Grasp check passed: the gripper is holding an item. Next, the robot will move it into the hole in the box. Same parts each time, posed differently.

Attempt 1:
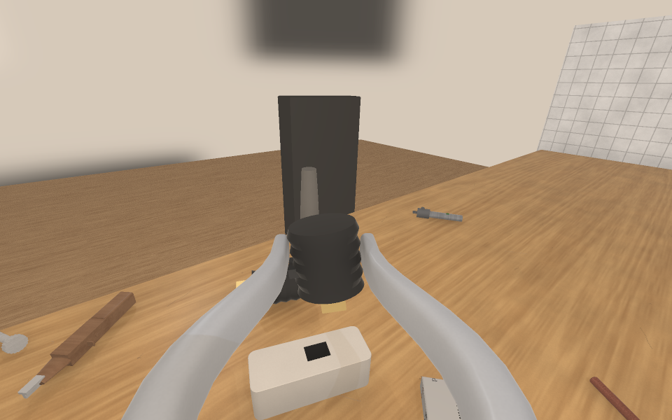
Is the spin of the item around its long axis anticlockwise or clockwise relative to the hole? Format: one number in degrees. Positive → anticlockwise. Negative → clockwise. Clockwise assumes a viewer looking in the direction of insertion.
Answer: -14.5

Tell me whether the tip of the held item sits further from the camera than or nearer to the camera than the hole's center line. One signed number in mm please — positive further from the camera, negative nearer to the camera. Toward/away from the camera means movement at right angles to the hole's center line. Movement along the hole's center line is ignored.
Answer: 0

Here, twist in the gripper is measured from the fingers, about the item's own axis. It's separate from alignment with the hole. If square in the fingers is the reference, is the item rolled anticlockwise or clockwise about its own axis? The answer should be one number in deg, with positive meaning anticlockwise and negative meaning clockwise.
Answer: 1.2

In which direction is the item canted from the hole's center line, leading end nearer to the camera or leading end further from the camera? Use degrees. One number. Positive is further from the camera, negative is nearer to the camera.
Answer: -1.7

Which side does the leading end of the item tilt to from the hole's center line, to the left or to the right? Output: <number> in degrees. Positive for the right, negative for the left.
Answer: 7.8

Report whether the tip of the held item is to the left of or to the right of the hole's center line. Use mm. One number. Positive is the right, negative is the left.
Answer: 10

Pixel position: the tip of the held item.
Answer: (333, 306)

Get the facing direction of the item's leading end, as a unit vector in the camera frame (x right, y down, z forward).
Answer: [0.11, 0.92, 0.37]

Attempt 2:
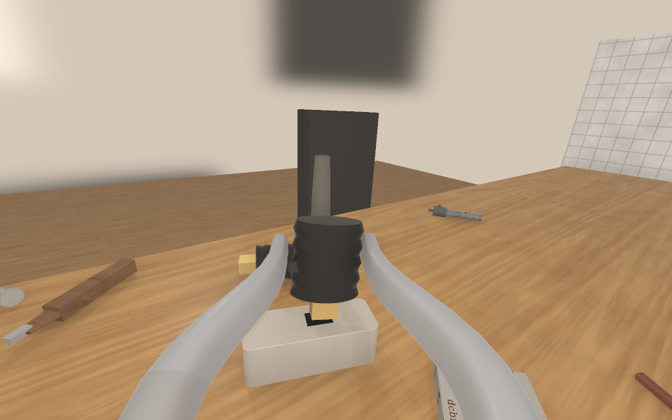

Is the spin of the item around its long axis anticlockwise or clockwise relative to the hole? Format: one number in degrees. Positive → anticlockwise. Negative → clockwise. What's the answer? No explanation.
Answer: -3.4

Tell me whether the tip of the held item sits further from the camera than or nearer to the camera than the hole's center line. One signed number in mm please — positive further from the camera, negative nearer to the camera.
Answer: -4

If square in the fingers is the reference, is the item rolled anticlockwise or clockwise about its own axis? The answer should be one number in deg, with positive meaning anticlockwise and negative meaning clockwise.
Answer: 9.3

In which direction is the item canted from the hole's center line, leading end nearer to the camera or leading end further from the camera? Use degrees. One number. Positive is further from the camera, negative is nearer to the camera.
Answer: -11.1

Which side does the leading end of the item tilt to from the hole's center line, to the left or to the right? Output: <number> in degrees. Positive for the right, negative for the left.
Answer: -2.2

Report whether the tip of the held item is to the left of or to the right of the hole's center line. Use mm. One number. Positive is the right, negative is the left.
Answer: 2

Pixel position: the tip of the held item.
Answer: (322, 315)

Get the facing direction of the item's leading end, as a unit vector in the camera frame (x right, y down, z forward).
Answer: [-0.08, 0.99, 0.14]

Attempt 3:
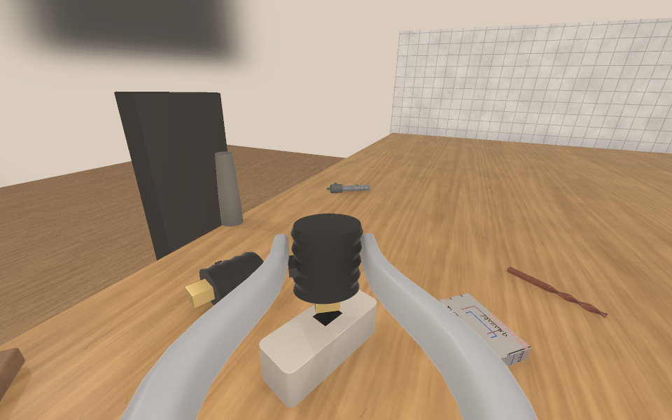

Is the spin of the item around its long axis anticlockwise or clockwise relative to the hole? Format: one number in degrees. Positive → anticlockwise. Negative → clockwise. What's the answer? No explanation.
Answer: -35.2

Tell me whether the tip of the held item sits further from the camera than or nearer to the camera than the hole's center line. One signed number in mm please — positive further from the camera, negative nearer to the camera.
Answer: -2

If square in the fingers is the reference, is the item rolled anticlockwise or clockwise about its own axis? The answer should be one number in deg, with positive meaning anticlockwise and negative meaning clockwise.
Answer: 8.3

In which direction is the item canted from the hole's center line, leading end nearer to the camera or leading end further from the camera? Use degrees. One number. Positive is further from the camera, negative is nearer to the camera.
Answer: 0.0

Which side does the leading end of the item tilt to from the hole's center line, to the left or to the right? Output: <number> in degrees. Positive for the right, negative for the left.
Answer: 0.0

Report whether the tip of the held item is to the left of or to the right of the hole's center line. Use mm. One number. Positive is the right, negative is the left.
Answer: -1

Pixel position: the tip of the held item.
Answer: (326, 306)

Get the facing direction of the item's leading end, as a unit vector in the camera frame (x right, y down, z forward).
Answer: [-0.02, 0.92, 0.38]

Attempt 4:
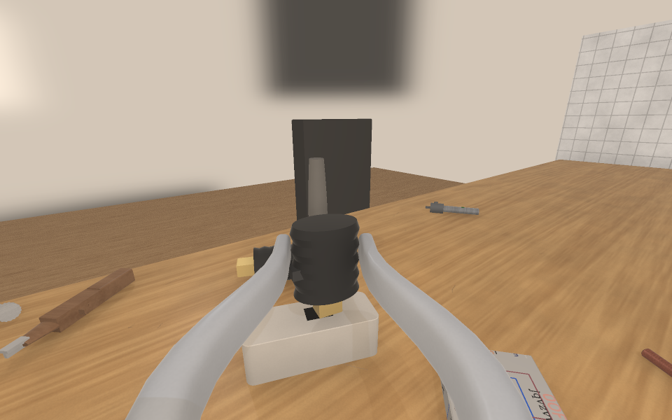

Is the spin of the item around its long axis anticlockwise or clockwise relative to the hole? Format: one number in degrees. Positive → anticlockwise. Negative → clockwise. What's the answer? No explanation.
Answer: 8.7

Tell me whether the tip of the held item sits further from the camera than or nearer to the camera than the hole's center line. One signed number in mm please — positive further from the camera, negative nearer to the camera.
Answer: 1

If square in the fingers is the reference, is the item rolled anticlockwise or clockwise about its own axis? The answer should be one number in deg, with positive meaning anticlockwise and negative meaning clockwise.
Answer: 21.9

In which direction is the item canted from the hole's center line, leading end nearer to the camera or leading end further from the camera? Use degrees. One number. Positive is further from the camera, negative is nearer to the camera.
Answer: -1.1

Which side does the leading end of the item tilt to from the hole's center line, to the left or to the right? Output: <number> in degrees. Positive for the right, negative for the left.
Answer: 0.4

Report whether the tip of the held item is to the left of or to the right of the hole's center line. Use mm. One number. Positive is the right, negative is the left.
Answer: 5

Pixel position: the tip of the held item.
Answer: (327, 310)

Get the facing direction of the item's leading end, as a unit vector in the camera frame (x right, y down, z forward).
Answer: [0.02, 0.96, 0.29]

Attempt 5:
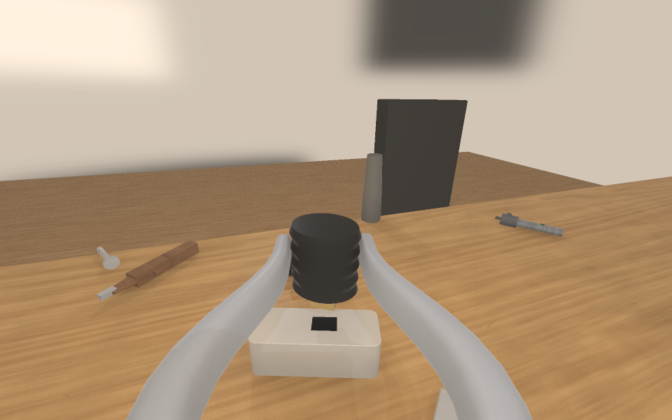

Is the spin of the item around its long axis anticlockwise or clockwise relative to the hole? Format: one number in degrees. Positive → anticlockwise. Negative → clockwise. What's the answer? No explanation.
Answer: -10.5

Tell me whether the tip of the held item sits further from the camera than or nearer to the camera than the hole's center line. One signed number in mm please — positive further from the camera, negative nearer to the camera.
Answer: 6

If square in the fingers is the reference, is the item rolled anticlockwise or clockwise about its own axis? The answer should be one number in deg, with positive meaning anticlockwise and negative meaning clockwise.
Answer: -14.8

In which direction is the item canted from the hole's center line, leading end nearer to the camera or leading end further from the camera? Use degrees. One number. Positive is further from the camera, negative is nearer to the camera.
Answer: 4.7

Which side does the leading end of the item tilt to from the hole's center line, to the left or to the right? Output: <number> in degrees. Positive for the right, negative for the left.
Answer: -0.3

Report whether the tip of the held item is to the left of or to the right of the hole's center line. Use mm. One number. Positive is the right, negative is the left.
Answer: 0

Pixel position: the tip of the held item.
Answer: (324, 303)

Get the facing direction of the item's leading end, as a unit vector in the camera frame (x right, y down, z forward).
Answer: [-0.02, 0.89, 0.45]

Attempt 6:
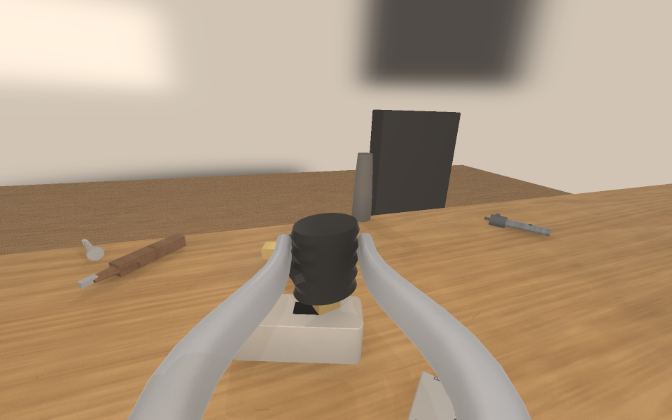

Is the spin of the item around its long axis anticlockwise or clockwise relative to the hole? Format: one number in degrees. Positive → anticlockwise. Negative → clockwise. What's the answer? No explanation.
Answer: 31.2

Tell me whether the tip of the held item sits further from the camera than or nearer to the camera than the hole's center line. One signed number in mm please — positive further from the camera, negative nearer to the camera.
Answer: 0

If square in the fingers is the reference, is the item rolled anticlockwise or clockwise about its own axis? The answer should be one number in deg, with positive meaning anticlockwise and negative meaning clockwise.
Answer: 27.3

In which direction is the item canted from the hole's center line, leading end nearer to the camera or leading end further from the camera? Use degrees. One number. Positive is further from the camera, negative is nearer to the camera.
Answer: 2.2

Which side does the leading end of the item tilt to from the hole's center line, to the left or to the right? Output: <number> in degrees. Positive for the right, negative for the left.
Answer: 1.1

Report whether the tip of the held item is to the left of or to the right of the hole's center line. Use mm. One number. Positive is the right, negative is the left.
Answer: 11

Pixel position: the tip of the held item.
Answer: (325, 306)

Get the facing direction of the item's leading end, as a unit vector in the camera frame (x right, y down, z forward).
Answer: [-0.01, 0.93, 0.38]

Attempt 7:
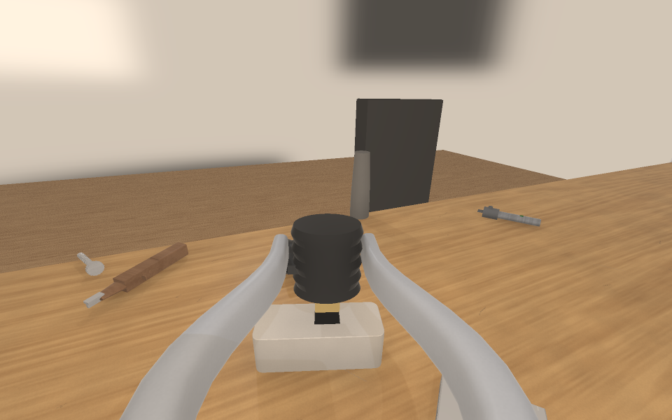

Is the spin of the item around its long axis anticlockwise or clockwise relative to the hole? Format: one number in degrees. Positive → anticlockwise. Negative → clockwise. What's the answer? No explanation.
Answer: 0.0

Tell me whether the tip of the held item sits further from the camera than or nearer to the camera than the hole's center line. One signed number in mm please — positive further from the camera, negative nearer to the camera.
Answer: 0

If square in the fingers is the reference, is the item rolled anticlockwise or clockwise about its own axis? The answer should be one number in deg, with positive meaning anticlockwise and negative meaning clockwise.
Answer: 0.0

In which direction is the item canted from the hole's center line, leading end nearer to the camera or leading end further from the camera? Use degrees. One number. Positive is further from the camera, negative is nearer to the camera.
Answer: 0.0

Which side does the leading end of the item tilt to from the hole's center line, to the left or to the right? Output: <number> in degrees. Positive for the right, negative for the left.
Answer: 0.0

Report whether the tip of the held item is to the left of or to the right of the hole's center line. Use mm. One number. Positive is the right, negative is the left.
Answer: 0

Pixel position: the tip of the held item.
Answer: (327, 306)

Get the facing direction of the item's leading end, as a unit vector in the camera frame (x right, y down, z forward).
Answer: [-0.01, 0.93, 0.38]

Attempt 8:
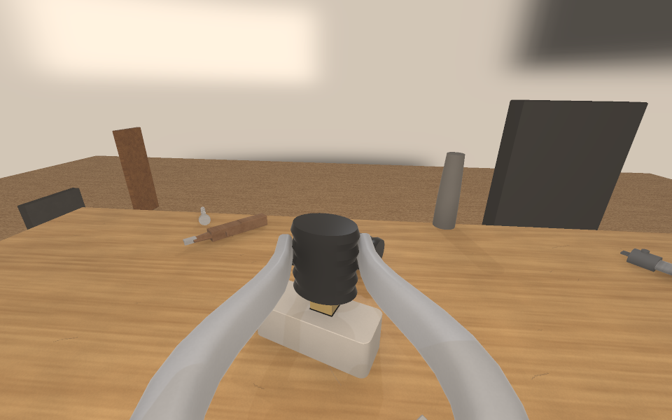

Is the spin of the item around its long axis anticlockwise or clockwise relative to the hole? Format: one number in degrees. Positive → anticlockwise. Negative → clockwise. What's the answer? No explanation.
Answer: 0.0

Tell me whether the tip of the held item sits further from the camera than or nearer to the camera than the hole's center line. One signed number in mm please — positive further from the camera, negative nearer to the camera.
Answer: 0

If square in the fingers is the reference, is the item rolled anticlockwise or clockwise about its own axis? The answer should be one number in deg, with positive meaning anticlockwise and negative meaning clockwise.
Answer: -28.3

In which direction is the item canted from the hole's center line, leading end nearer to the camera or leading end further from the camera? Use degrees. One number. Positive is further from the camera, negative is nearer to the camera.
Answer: -0.2

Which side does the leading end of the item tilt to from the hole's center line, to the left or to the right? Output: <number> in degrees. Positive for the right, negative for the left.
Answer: 0.0

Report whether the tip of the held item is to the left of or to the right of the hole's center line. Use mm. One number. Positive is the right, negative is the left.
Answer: 0

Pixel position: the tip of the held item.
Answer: (324, 306)

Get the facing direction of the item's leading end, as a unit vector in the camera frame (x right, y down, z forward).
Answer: [-0.01, 0.93, 0.37]
